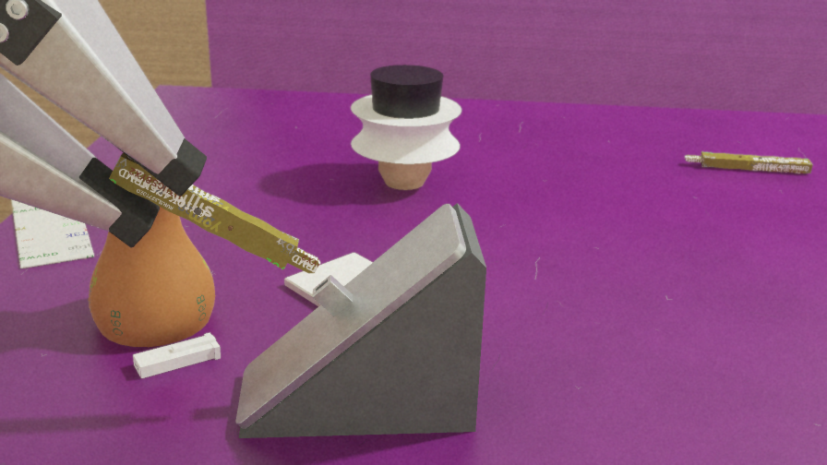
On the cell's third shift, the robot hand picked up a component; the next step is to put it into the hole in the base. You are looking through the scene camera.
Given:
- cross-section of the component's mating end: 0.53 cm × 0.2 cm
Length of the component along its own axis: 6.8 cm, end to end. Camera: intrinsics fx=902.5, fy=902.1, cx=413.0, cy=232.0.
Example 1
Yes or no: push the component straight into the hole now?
No. Tilt the component's back end 15 degrees toward the top of the picture and 10 degrees to the near side, pivoting on its tip. Move the component 3 mm toward the bottom of the picture and 1 mm to the far side. Then guide it straight in.
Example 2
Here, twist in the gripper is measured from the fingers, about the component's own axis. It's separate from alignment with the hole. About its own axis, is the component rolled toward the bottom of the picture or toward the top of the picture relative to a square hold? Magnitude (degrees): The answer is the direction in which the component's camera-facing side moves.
Hard to tell from this view: somewhere between 23 degrees up and 6 degrees down. I'd look again from closer, or from another side.
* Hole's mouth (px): [321, 285]
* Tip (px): [317, 267]
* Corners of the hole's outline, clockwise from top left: [314, 288], [327, 278], [327, 281], [314, 292]
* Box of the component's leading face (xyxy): [314, 262, 320, 273]
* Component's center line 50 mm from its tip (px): [171, 193]
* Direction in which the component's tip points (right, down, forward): [0.86, 0.46, 0.22]
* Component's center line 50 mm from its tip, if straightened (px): [199, 158]
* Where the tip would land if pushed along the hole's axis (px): [329, 279]
